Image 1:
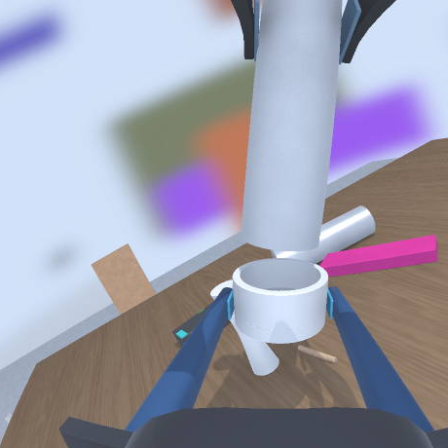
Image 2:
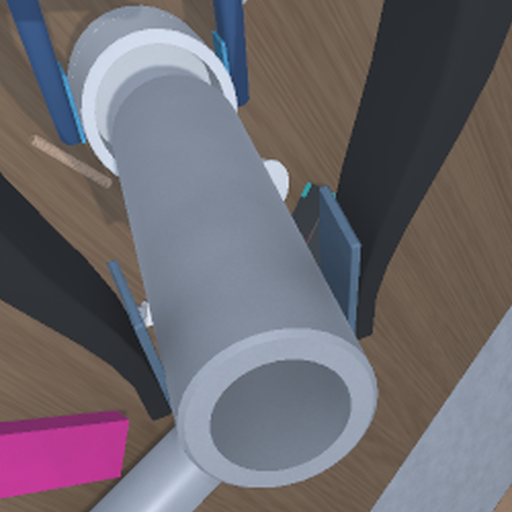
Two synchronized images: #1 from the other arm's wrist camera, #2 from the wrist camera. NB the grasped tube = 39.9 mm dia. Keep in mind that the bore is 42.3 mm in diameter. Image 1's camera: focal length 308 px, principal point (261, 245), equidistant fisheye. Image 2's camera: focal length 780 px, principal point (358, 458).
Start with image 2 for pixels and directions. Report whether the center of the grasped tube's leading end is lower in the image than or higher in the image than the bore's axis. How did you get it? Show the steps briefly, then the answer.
Tip at (179, 143), bore at (162, 115)
Gap along the axis ≈ 18.1 mm
Pushed straight in, it lands at (165, 121)
Its miss has a component of 7.3 px toward the bottom of the picture
Scale that way ≈ 3.2 px/mm
Offset = 7.3 / 3.2 = 2.3 mm
Final answer: Lower

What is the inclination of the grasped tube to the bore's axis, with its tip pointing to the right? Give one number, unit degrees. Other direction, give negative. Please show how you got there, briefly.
Tip at (179, 143)
50 mm back along its center line: (207, 218)
If it were straight, that would be at (226, 214)
The difference has a component of 19.4 px to the left
At about 3.71 px/mm, that's 19.4 / 3.71 = 5.2 mm
Its back end leans asin(5.2 / 50) = 6° that way, so its tip points to the right
Final answer: +6
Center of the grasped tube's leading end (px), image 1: (280, 238)
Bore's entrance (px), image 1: (280, 273)
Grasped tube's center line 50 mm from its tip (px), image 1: (290, 139)
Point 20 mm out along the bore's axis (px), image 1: (280, 236)
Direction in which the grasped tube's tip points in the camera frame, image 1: [-0.09, 0.95, 0.29]
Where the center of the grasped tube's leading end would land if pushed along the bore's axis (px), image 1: (279, 271)
